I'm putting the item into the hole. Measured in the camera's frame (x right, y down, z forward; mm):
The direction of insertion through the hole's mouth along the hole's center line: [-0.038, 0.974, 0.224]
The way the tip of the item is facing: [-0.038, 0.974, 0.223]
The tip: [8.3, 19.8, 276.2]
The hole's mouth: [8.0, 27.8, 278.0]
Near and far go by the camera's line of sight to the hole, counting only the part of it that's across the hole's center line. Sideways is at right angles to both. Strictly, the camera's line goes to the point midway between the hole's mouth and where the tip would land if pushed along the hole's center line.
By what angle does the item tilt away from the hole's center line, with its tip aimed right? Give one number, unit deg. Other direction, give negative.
0
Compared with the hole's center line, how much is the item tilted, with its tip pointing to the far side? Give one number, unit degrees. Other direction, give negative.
0
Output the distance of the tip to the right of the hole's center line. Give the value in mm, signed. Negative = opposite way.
0
